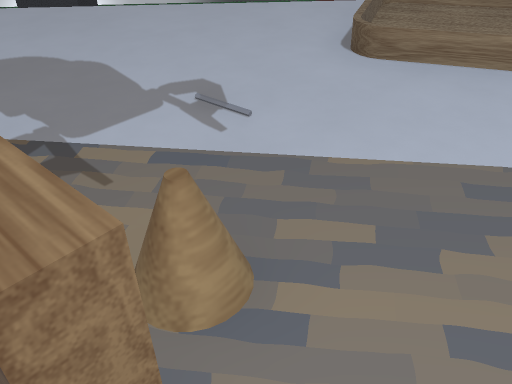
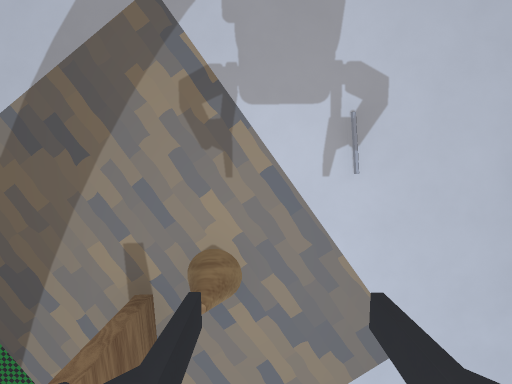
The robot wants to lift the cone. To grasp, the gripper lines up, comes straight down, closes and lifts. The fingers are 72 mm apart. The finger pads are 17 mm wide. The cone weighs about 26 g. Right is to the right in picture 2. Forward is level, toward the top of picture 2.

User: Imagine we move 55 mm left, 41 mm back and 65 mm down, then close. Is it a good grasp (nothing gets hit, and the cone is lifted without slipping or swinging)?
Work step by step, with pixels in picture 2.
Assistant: Open fingertips: (150, 308) and (248, 308)
Their height above the table: 49 mm
Way in: clear.
The fingers overlap it by 3 mm from their tips.
Width at the pads: 10 mm
Once gripped, the pads press on it about 20° from head-on.
Weight: about 26 g
Center of mass: (211, 283), 0 mm horizontally from the middle of where it's gripped
The pads can hold that.
Answer: Yes.
